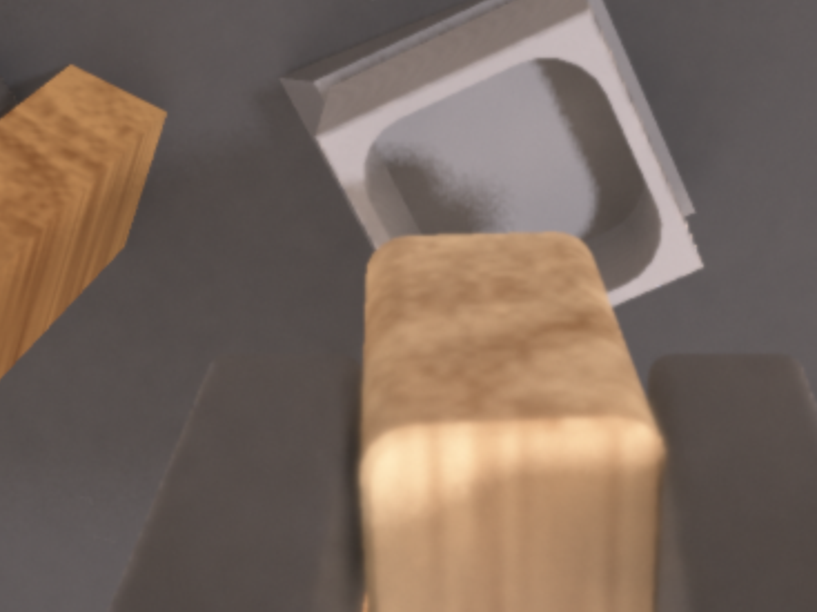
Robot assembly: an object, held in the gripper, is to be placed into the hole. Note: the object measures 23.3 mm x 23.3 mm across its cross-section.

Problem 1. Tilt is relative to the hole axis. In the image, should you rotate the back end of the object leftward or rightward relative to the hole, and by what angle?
Leftward, 3°
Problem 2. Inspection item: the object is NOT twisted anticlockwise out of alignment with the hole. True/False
True
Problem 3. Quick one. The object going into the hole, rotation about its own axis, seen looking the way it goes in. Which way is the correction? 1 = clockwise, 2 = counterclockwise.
2
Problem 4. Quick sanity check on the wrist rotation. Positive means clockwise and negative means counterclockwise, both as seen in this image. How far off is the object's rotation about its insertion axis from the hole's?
25°
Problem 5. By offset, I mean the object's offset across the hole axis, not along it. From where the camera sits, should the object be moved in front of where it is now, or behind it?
in front
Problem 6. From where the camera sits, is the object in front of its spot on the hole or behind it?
behind
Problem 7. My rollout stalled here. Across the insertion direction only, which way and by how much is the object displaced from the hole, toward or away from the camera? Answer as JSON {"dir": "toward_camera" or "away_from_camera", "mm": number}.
{"dir": "away_from_camera", "mm": 4.6}
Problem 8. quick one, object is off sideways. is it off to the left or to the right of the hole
to the left
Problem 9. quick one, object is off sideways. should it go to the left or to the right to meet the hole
to the right
